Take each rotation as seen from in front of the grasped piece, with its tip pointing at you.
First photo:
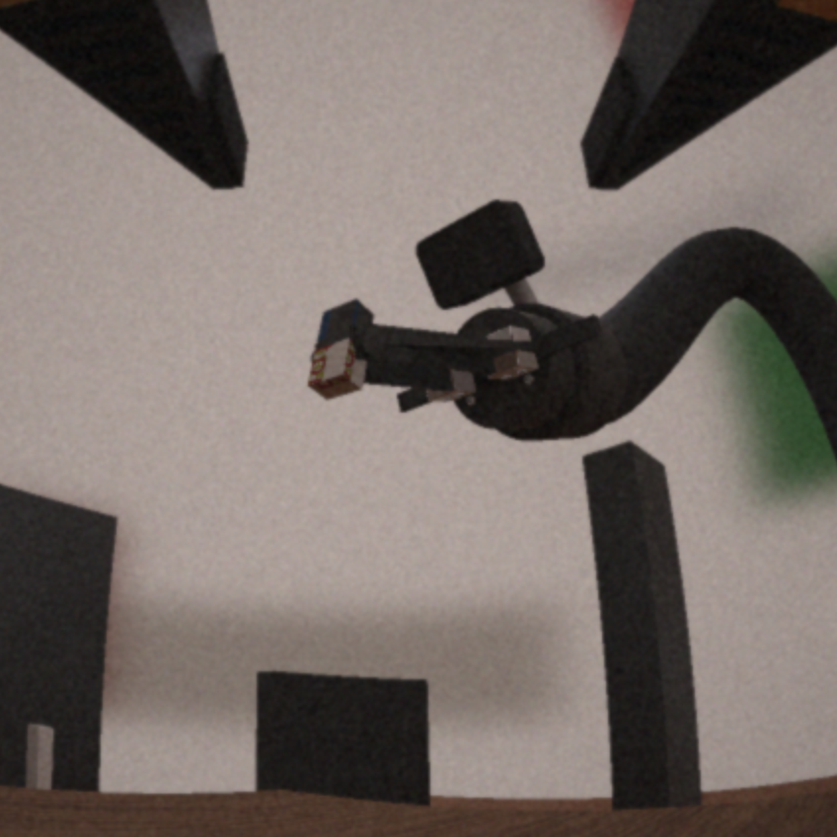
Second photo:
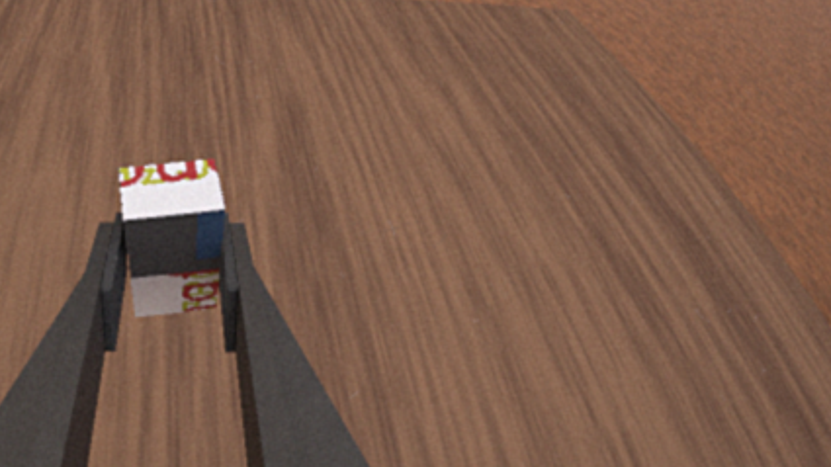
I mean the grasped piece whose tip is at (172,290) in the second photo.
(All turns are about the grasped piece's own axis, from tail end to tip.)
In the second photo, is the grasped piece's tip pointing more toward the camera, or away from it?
Away
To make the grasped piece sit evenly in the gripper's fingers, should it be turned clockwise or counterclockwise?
Counterclockwise
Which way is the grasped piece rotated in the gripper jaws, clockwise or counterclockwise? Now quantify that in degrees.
Clockwise, 8 deg
